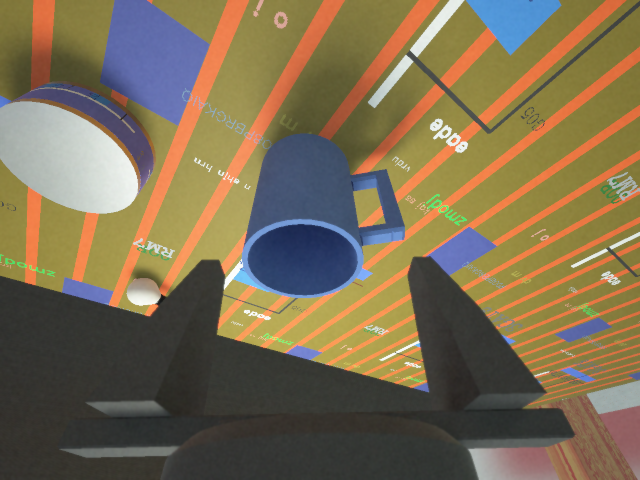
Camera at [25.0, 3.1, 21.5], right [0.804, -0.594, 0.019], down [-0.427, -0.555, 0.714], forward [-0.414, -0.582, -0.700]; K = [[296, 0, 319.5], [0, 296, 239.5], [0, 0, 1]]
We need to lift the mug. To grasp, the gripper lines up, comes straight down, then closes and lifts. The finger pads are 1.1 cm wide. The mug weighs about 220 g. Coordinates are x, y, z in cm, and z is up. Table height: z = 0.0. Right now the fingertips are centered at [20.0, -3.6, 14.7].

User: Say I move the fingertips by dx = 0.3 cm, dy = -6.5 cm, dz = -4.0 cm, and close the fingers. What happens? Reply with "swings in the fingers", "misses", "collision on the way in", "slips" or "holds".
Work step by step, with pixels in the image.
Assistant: Open fingertips: [328, 267] and [444, 265]
Their height above the table: 10.7 cm
Way in: clear.
Between the pads: nothing. They close 0.9 cm short of it.
Answer: misses
